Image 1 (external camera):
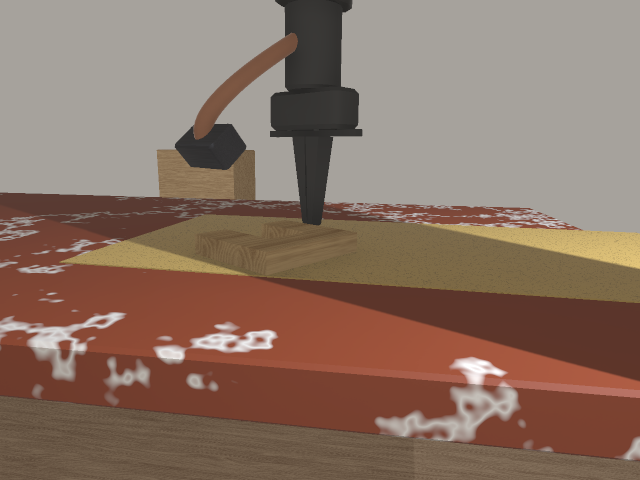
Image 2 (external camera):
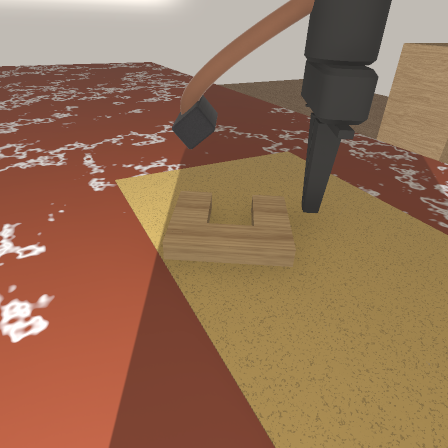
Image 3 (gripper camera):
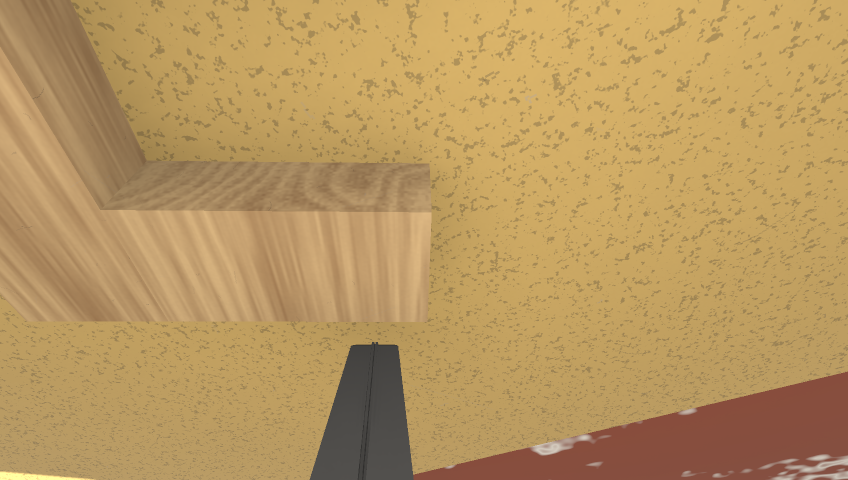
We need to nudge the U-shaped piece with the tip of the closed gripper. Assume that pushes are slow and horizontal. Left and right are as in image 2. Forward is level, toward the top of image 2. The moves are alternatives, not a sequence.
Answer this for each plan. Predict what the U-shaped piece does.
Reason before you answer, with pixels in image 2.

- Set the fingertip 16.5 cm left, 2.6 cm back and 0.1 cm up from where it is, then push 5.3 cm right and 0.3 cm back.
Center of mass: (230, 227)
Path: (123, 218) to (185, 222)
Looking along the push, its line passes 0.1 cm left of the center of mass.
That leaves almost no lever to turn it.
Answer: It slides along with almost no turn.

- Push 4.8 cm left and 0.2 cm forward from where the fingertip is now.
Center of mass: (230, 227)
Path: (309, 210) to (257, 207)
Looking along the push, its line passes 3.5 cm right of the center of mass.
Pushing on the right turns it counterclockwise.
Answer: It slides, and turns counterclockwise by about 15° (seen from above).

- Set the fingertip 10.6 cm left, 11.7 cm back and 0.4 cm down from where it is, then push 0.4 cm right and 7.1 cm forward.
Center of mass: (230, 227)
Path: (181, 302) to (195, 238)
Looking along the push, its line passes 2.8 cm left of the center of mass.
Pushing on the left turns it clockwise.
Answer: It slides, and turns clockwise by about 15° (seen from above).

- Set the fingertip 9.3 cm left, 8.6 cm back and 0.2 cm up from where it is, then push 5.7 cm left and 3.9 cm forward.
Center of mass: (230, 227)
Path: (203, 264) to (134, 231)
Looking along the push, its line passes 5.6 cm left of the center of mass.
Pushing on the left turns it clockwise.
Answer: It slides, and turns clockwise by about 10° (seen from above).
